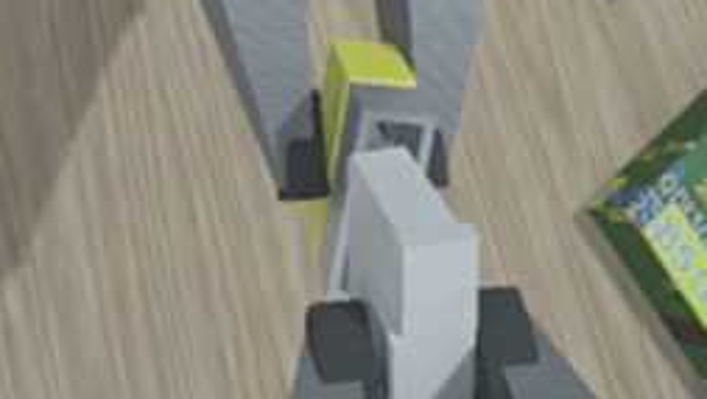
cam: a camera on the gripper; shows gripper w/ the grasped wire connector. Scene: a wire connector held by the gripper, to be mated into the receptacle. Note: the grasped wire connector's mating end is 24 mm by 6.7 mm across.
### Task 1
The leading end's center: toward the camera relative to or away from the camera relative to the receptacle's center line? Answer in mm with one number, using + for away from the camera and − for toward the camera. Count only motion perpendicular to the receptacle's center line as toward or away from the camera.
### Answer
-5.8
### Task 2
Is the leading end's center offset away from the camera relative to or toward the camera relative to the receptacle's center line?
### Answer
toward
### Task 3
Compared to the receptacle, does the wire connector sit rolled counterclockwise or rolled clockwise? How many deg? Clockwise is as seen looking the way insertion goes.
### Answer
counterclockwise, 11°
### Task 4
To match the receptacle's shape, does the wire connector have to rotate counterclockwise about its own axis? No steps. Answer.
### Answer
no
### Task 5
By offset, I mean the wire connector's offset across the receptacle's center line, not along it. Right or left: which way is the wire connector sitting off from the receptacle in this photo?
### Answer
left
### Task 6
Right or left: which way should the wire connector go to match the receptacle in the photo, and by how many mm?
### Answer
Right, 2.0 mm
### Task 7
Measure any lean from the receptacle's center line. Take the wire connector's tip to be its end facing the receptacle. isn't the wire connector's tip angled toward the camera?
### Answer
yes
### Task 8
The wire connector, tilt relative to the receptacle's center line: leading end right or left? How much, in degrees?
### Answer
left, 6°
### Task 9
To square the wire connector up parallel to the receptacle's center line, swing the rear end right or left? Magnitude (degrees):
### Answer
left, 6°
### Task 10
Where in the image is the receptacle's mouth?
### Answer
[380, 209]
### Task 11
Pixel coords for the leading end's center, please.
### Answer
[376, 246]
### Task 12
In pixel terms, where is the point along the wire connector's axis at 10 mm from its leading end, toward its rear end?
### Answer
[409, 307]
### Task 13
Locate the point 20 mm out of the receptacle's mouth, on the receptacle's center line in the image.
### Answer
[424, 319]
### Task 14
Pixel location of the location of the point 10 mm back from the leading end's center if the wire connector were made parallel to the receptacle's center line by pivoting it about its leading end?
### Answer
[398, 308]
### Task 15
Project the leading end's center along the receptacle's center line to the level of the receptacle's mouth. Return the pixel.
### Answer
[351, 178]
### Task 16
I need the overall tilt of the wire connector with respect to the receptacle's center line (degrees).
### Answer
6°
